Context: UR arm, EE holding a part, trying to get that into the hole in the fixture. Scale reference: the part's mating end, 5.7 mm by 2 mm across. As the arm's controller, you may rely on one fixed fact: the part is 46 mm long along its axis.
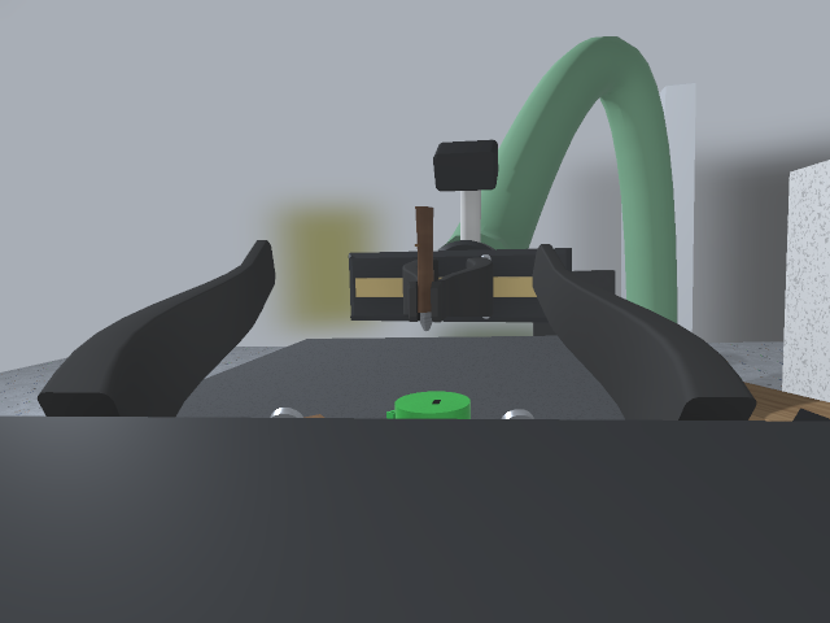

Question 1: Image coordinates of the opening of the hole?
x=436, y=401
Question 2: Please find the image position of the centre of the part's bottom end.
x=426, y=330
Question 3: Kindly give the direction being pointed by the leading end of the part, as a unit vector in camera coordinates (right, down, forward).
[0.02, 0.99, 0.12]
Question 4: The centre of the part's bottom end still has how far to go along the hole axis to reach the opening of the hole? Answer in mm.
27.0 mm
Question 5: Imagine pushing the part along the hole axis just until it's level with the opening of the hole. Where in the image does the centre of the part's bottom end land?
x=429, y=400
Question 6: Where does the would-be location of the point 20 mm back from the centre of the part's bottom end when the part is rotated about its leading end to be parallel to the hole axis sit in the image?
x=424, y=278
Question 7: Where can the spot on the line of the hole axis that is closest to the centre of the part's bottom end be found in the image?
x=433, y=331
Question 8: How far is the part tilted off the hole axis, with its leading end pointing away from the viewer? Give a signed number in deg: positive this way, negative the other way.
1
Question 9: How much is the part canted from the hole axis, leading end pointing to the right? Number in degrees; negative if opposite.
-1
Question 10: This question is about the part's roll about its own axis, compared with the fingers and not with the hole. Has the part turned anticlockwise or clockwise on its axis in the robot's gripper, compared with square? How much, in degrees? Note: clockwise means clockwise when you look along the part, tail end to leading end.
Unclear from this view: probably between 31° clockwise and 10° anticlockwise. I'd look again from closer, or from another side.
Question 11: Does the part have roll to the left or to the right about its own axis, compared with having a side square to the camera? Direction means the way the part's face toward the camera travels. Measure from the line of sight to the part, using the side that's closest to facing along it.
Left
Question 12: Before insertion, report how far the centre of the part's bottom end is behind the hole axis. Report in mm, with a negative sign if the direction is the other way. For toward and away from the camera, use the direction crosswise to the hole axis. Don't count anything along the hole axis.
2.7
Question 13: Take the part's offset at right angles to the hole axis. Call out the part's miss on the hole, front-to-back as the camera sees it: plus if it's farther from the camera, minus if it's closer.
+2.7 mm
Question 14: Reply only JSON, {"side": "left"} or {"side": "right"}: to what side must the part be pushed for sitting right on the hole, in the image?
{"side": "right"}
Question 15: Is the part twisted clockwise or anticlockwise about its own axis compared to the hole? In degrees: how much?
Can't tell exactly from this view: somewhere between 34° clockwise and 7° anticlockwise. I'd look again from closer, or from another side.
